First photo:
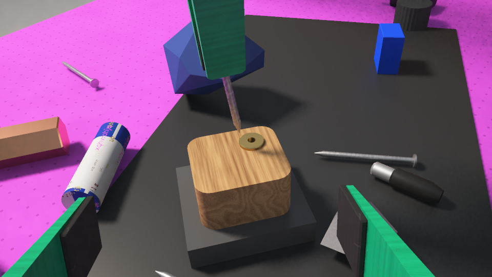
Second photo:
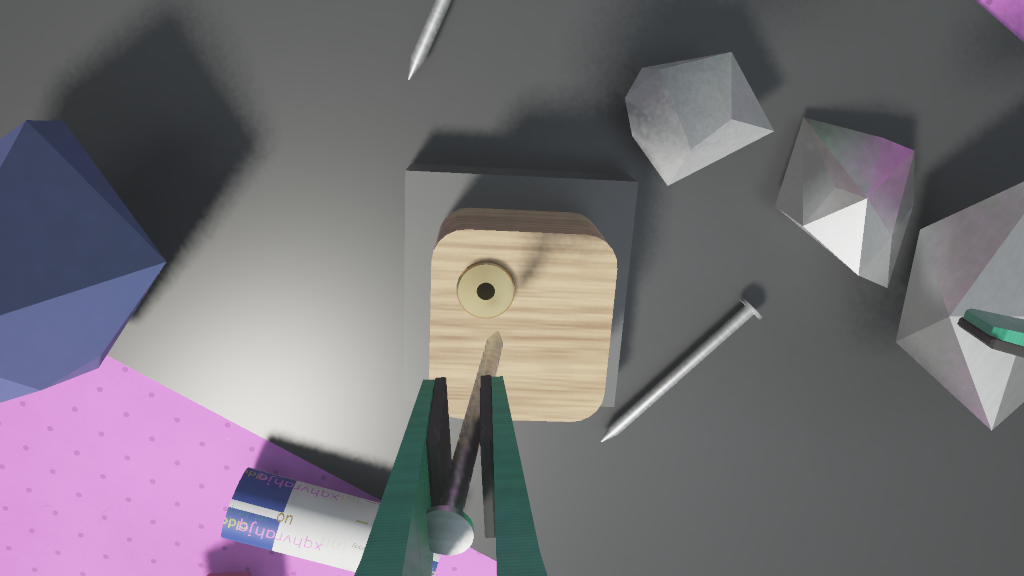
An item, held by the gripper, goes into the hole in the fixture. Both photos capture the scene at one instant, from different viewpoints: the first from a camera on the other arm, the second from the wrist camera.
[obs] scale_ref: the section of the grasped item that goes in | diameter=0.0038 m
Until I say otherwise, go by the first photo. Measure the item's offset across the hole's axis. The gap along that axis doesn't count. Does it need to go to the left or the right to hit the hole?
right
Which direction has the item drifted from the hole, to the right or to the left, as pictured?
It has drifted to the left.
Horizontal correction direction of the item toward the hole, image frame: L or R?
R
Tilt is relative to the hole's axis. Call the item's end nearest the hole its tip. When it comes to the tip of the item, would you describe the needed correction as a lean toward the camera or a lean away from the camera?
Away
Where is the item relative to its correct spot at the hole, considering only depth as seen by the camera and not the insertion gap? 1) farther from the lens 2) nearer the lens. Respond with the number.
2
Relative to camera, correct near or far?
Far
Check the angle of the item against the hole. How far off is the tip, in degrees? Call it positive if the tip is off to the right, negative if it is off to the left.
+8.0°
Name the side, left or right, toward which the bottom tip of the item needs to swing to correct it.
left
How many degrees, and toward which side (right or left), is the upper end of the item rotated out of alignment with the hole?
8.0° to the left
